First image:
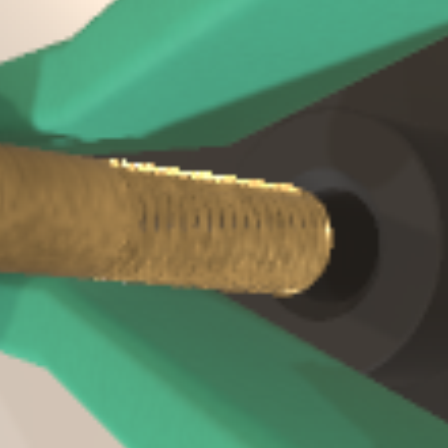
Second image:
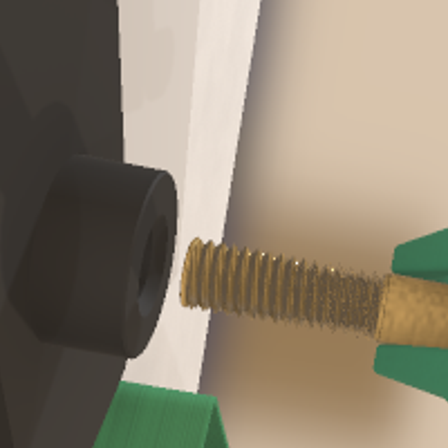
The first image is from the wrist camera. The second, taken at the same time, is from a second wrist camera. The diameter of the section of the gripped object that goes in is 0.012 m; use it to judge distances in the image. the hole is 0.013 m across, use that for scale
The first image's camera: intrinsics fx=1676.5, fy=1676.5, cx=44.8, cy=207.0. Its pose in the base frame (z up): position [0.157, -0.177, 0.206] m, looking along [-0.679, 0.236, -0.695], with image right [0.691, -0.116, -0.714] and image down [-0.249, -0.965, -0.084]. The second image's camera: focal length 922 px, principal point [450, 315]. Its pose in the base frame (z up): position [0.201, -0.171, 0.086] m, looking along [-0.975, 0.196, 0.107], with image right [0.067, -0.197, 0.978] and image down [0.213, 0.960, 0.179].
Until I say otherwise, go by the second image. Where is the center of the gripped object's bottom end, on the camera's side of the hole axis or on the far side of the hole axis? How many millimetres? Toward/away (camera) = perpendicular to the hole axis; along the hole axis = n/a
Camera's side, 0.2 mm

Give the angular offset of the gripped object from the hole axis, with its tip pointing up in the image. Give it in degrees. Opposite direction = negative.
0

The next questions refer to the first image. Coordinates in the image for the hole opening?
[319, 244]

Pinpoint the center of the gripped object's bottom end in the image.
[290, 241]

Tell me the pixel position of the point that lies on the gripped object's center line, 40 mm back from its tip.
[24, 210]

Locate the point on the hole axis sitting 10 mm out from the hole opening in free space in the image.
[263, 238]

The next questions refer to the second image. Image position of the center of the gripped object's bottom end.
[188, 272]

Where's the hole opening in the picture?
[153, 265]

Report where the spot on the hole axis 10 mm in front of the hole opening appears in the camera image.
[215, 277]

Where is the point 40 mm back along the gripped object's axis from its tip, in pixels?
[430, 316]

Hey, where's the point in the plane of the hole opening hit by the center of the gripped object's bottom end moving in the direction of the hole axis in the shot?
[153, 265]

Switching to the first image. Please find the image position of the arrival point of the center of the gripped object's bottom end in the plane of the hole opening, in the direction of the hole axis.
[321, 244]
